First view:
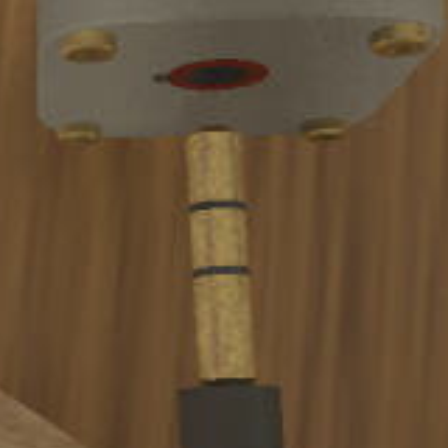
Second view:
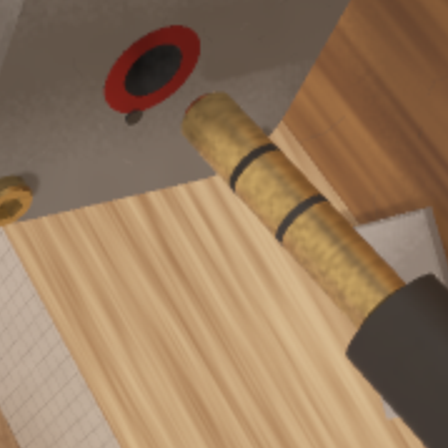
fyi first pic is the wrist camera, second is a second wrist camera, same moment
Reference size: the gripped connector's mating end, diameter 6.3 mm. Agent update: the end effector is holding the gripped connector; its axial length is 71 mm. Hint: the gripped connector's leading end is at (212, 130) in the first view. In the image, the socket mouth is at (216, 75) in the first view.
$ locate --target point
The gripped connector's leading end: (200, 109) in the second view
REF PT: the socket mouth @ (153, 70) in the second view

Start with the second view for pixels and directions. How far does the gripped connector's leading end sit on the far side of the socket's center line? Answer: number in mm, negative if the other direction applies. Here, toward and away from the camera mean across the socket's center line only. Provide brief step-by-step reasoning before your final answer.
The second view: tip at (200, 109), socket at (153, 70)
The first view: tip at (212, 130), socket at (216, 75)
Let g be the gap along the axis, d the offset away from the second view's camera, and s the offset to the right in the second view
s ≈ 1.0 mm
In the second view it looks 6.1 mm out along the axis: 0.84 g + 0.55 d = 6.1
In the first view it looks -0.7 mm across the axis (right is positive): -0.74 d + 0.67 s = -0.7
Solving: g = 6.0 mm, d = 1.9 mm
So: 1.9

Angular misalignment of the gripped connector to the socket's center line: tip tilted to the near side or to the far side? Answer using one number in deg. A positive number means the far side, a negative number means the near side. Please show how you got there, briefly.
Tip at (200, 109)
30 mm back along its center line: (391, 316)
If it were straight, that would be at (386, 322)
The difference has a component of 0.9 px to the near side
At about 2.49 px/mm, that's 0.9 / 2.49 = 0.4 mm
Its rear end leans asin(0.4 / 30) = 1° that way, so its tip points to the far side
So: 1

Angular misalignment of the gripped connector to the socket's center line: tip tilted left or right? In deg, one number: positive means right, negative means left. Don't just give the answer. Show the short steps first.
Tip at (200, 109)
30 mm back along its center line: (391, 316)
If it were straight, that would be at (386, 322)
The difference has a component of 6.8 px right
At about 10.66 px/mm, that's 6.8 / 10.66 = 0.6 mm
Its rear end leans asin(0.6 / 30) = 1° that way, so its tip points left
So: -1
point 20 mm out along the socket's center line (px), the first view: (223, 244)
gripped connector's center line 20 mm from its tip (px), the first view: (222, 300)
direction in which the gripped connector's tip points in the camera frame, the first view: [-0.01, -0.98, 0.19]
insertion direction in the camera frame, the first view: [0.01, -0.98, 0.19]
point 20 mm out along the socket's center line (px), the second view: (270, 204)
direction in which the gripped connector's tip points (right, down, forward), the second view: [-0.66, -0.68, 0.32]
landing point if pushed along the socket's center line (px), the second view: (167, 71)
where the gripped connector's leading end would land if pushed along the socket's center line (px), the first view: (210, 80)
